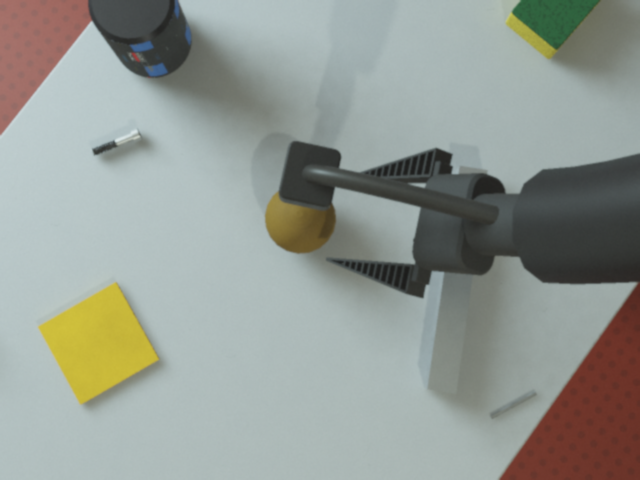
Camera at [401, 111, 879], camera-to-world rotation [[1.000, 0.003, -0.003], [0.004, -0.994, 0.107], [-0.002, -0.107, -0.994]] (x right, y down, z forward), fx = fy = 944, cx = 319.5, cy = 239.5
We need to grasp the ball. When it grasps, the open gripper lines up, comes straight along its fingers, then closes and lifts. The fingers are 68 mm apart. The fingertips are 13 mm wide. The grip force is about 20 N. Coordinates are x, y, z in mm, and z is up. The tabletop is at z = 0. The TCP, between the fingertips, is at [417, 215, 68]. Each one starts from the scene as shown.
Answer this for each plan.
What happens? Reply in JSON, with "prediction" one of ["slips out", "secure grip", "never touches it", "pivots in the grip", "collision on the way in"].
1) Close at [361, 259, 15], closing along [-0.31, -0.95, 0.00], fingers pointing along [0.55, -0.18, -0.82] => {"prediction": "collision on the way in"}
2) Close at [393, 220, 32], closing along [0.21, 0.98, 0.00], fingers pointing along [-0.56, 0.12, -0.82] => {"prediction": "secure grip"}
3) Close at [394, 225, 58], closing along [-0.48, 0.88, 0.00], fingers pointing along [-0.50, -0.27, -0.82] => {"prediction": "slips out"}
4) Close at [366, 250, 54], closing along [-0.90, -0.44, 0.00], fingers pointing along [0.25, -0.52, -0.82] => {"prediction": "never touches it"}
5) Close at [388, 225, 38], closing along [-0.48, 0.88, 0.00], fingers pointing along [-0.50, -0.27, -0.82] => {"prediction": "secure grip"}
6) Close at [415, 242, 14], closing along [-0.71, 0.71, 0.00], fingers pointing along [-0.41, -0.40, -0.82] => {"prediction": "never touches it"}
